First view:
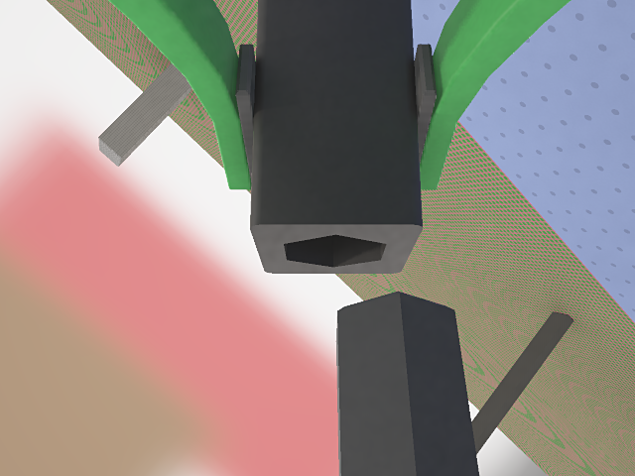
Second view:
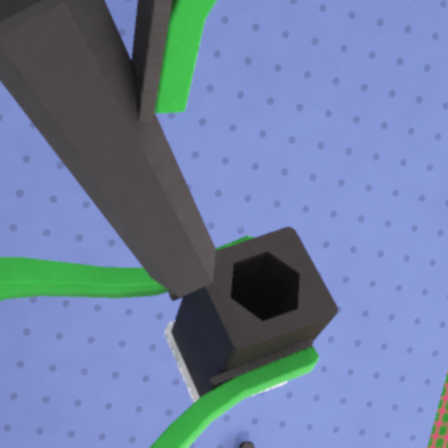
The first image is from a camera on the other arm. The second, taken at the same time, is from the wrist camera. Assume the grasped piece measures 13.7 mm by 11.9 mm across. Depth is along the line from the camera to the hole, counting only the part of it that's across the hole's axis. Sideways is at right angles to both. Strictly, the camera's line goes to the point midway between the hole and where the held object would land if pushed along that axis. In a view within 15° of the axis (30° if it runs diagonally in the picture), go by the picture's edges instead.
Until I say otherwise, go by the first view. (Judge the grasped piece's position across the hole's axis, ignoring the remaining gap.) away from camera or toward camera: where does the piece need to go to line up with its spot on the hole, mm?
away from camera, 17 mm
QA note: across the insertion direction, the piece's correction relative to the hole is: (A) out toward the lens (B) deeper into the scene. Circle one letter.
B
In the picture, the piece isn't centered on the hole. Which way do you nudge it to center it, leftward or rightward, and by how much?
Leftward, 7 mm
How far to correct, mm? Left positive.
7 mm
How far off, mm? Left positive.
-7 mm
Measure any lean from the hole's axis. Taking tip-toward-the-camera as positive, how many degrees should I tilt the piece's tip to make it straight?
18 degrees
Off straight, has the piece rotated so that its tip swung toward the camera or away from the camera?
Away from the camera
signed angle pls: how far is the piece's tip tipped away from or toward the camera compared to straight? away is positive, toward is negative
+18°
